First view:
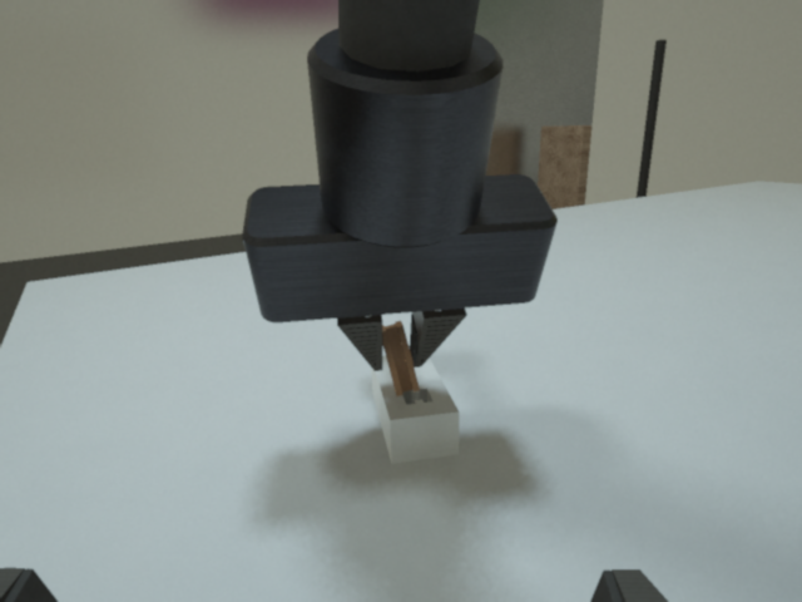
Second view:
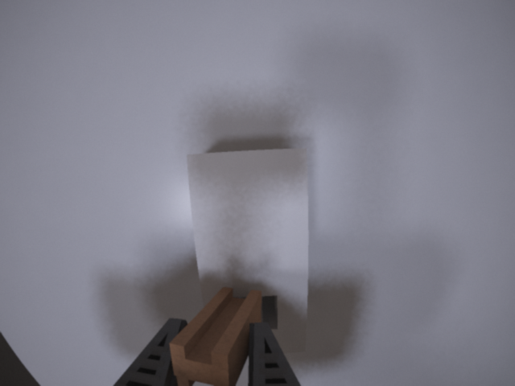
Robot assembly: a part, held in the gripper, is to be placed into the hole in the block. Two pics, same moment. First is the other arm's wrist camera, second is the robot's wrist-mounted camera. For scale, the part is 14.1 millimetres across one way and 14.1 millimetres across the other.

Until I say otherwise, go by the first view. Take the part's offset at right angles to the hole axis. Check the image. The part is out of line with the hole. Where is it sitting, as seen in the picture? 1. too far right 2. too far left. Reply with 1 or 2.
2
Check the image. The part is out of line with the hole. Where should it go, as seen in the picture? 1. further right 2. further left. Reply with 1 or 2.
1
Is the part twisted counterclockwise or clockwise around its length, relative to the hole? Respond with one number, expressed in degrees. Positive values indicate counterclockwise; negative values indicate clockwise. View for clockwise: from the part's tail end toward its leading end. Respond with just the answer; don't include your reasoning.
-3
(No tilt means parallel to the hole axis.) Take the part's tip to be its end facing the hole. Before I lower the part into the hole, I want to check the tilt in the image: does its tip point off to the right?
Yes
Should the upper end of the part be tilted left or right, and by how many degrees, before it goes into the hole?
Right, 13 degrees
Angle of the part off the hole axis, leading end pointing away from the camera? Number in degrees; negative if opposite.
-6
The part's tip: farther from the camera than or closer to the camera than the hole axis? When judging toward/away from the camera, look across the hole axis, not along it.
Farther
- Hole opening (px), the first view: (416, 396)
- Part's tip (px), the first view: (406, 389)
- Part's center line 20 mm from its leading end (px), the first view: (398, 358)
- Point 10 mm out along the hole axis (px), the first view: (416, 381)
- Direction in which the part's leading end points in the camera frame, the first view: [0.24, 0.95, 0.21]
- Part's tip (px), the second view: (242, 306)
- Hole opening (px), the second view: (256, 314)
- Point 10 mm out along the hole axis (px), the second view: (256, 330)
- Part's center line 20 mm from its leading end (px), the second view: (225, 333)
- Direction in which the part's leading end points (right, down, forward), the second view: [0.20, -0.01, 0.98]
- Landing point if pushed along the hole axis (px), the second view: (242, 302)
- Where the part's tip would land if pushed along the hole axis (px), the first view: (407, 392)
